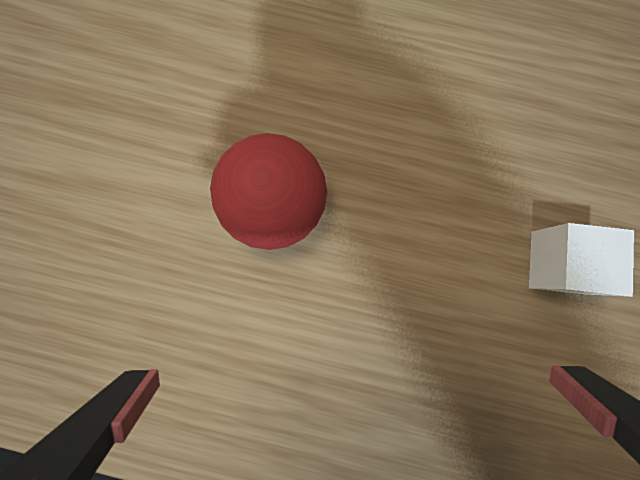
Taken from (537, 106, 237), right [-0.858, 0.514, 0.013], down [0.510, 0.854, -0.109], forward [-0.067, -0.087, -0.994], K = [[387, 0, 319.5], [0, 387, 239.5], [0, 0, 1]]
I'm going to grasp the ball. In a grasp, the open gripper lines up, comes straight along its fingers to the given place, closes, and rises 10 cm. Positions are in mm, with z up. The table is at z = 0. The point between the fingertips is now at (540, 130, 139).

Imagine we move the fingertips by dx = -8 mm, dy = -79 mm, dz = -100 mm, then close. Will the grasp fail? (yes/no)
no

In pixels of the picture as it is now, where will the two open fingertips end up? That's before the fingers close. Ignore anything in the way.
(177, 188) and (361, 187)

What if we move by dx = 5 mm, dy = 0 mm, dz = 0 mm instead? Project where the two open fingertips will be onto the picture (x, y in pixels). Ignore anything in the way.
(143, 386) and (534, 382)

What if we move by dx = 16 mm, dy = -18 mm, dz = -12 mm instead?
(95, 337) and (440, 334)

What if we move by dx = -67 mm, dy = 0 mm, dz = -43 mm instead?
(367, 251) and (625, 250)

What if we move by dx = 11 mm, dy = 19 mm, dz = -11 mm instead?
(171, 453) and (531, 449)

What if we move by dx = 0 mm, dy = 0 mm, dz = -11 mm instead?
(176, 366) and (525, 363)

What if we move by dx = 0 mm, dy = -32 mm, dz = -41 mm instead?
(161, 268) and (430, 266)
